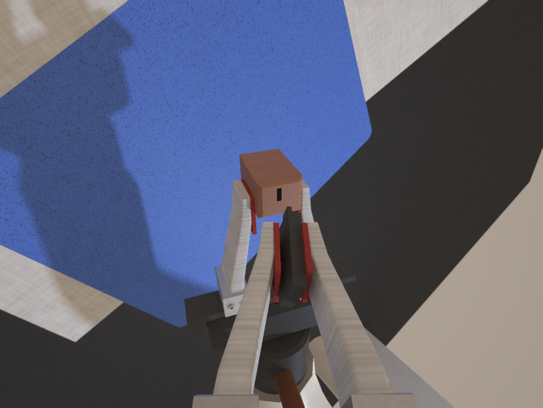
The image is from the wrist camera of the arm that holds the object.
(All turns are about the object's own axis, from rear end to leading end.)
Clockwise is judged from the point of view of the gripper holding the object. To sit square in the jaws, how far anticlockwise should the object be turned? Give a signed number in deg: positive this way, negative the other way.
16

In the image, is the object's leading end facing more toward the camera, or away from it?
Away
